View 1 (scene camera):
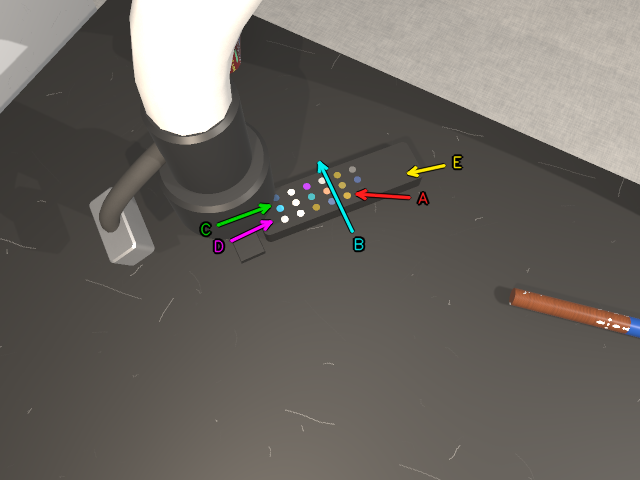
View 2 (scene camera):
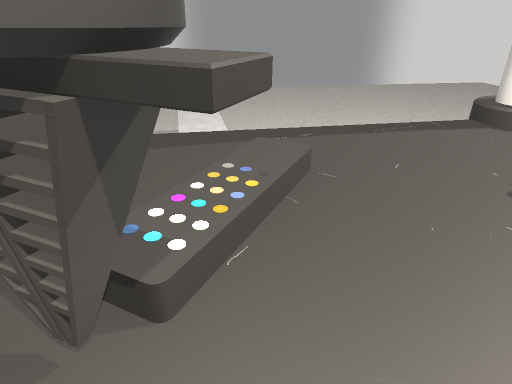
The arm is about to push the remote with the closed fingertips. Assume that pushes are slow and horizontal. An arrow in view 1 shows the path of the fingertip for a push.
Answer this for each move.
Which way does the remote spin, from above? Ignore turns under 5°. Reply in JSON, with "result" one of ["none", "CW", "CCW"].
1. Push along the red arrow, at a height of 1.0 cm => {"result": "CCW"}
